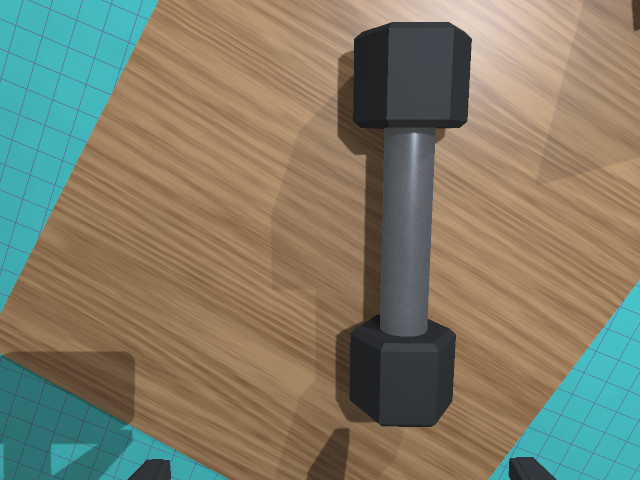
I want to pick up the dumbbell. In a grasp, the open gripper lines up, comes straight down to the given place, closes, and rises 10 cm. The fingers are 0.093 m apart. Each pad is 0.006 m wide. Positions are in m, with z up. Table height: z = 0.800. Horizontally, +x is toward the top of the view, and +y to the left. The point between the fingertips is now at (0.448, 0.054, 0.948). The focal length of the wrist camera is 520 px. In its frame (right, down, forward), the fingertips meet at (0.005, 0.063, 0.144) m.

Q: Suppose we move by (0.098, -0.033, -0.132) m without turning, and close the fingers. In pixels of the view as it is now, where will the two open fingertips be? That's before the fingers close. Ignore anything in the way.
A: (309, 121) and (500, 117)

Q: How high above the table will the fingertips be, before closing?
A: 0.016 m

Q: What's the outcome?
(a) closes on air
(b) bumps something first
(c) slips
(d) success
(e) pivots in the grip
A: e
